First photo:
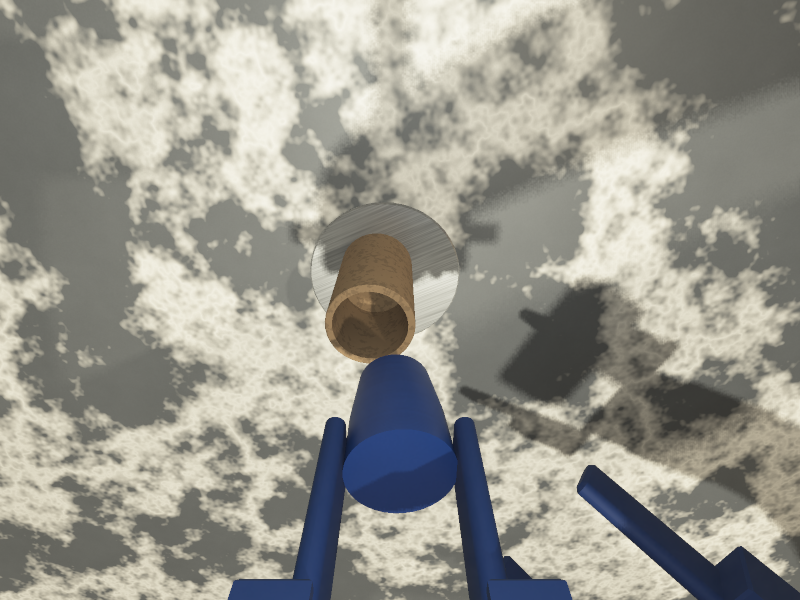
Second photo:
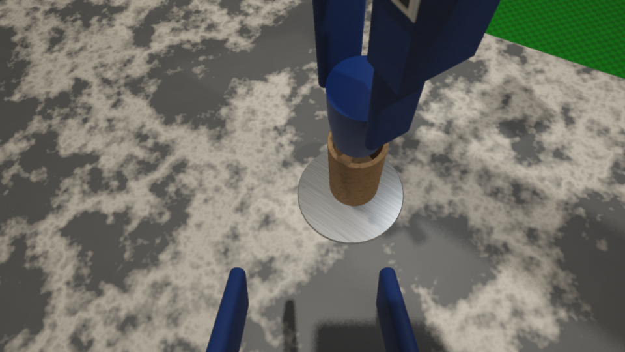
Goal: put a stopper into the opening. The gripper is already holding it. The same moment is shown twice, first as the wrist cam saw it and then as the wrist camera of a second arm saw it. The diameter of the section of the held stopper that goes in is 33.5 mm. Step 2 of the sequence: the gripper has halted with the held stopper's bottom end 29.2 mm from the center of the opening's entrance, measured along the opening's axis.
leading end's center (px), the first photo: (394, 383)
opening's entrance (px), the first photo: (370, 326)
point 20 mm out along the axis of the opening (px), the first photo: (367, 351)
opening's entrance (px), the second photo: (357, 140)
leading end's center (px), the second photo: (357, 135)
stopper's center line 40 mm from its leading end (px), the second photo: (364, 93)
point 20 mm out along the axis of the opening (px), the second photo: (359, 123)
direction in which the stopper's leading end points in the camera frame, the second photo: [0.04, 0.38, 0.92]
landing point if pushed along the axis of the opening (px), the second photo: (355, 159)
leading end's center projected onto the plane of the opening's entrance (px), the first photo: (395, 344)

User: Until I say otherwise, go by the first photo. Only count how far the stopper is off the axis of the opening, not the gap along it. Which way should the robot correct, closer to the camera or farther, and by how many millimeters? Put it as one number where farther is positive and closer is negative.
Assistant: -8.4 mm

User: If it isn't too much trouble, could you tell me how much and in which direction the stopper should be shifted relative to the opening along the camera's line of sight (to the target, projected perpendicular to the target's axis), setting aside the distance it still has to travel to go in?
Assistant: 8.4 mm toward the camera

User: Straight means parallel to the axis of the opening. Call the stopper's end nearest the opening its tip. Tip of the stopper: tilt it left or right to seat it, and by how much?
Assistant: Right by 3°

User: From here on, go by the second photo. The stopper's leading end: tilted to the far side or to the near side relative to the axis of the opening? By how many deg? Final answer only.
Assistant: far side, 3°

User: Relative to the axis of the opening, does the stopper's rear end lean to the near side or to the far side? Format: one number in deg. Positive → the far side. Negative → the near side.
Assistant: -3

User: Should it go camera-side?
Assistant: No.

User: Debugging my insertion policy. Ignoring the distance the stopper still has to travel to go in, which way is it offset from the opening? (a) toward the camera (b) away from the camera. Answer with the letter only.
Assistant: a
